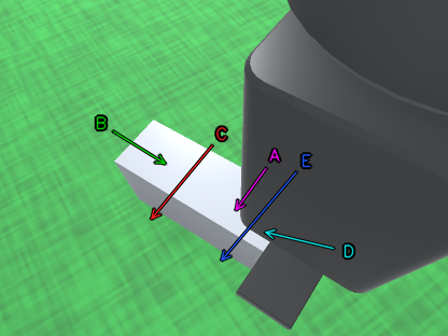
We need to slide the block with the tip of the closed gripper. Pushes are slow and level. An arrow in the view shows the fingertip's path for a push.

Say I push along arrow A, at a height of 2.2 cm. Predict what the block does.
It slides, and turns clockwise by about 20° (seen from above).
